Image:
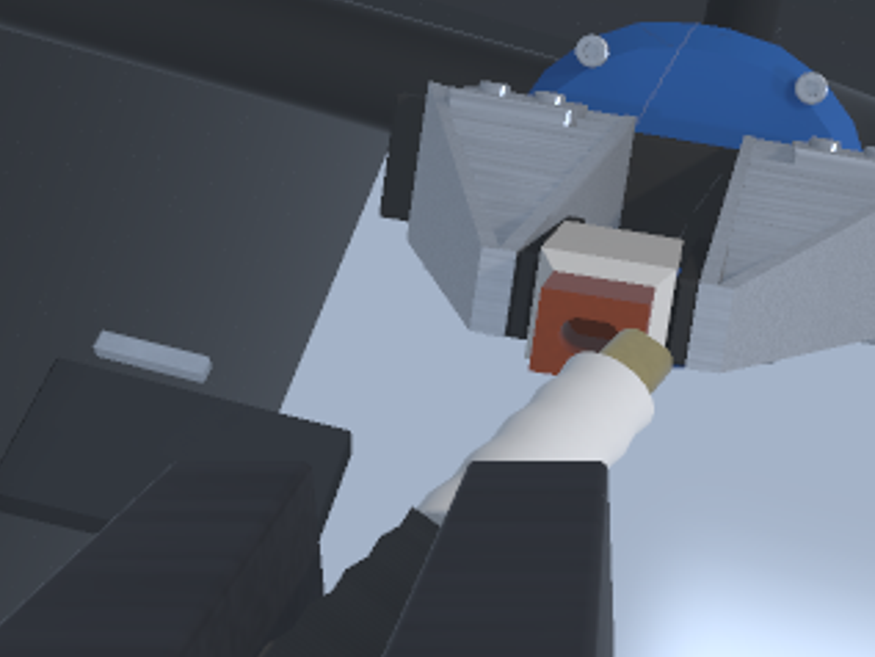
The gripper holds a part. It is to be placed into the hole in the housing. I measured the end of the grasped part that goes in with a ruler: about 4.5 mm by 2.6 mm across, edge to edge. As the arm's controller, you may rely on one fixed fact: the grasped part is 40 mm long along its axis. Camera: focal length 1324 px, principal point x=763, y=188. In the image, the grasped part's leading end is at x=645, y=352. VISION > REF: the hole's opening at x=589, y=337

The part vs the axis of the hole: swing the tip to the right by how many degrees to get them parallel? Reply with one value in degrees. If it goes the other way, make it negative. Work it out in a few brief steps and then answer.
Tip at x=645, y=352
30 mm back along its center line: x=425, y=589
If it were straight, that would be at x=607, y=498
The difference has a component of 190.6 px to the left
At about 20.76 px/mm, that's 190.6 / 20.76 = 9.2 mm
Its tail end leans asin(9.2 / 30) = 18° that way, so its tip points to the right
So: -18

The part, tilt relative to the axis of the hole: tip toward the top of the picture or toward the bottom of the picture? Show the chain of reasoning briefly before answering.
Tip at x=645, y=352
30 mm back along its center line: x=425, y=589
If it were straight, that would be at x=607, y=498
The difference has a component of 104.6 px toward the bottom of the picture
At about 19.94 px/mm, that's 104.6 / 19.94 = 5.2 mm
Its tail end leans asin(5.2 / 30) = 10° that way, so its tip points toward the top of the picture
So: up

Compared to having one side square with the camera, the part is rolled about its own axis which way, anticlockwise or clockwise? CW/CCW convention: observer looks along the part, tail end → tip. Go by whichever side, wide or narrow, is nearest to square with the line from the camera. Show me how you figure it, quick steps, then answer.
Across its tip, its midline runs from x=619, y=333 to x=671, y=370
Square to the camera, that would run from x=621, y=330 to x=668, y=373
So it's rolled about 9° anticlockwise
So: anticlockwise

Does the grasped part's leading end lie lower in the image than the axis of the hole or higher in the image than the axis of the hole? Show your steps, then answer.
Tip at x=645, y=352, hole at x=589, y=337
Gap along the axis ≈ 10.9 mm
Pushed straight in, it lands at x=653, y=319
Its miss has a component of 17.8 px toward the top of the picture
Scale that way ≈ 12.55 px/mm
Offset = 17.8 / 12.55 = 1.4 mm
So: higher

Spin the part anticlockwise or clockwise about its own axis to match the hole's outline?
anticlockwise

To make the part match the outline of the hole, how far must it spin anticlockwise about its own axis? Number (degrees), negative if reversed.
+23

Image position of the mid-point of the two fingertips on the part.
x=401, y=606

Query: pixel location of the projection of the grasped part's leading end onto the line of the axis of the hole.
x=573, y=372

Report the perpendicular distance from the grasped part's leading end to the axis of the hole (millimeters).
5.2 mm
